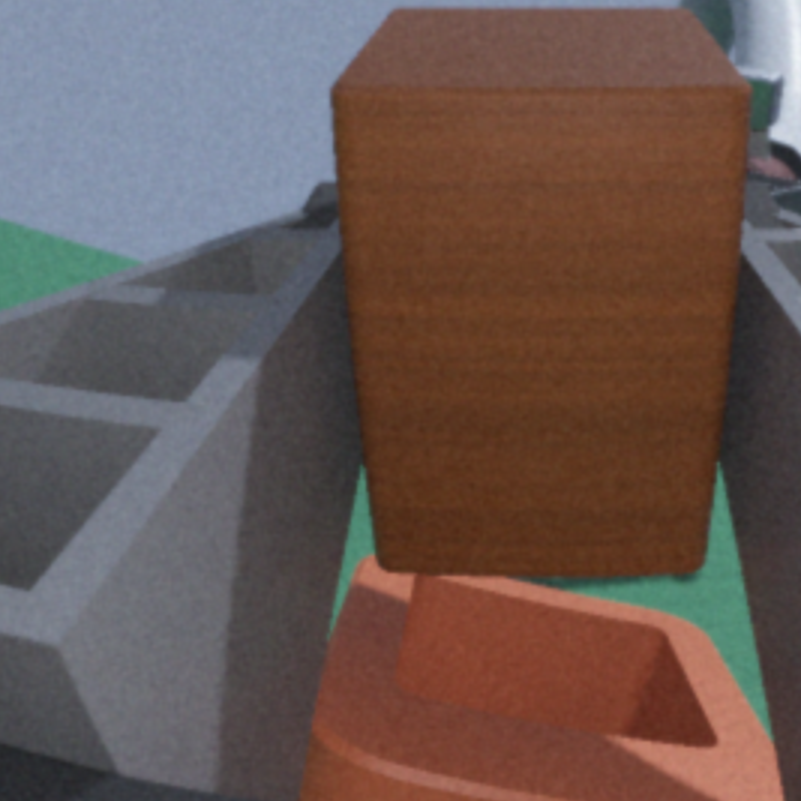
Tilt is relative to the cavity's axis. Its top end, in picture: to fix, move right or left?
right
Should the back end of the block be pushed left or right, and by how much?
Right, 11.7°
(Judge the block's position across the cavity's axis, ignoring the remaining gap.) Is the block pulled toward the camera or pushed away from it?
pushed
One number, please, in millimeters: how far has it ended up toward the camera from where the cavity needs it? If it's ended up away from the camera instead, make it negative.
-2 mm
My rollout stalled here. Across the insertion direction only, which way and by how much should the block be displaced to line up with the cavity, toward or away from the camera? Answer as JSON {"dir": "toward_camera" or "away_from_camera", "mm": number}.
{"dir": "toward_camera", "mm": 2}
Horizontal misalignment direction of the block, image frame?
left
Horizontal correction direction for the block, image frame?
right
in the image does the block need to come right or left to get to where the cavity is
right
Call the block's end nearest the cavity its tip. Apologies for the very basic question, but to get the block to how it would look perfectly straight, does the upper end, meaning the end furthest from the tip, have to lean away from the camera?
Yes
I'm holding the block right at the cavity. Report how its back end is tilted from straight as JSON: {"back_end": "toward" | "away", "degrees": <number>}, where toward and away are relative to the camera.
{"back_end": "toward", "degrees": 27.5}
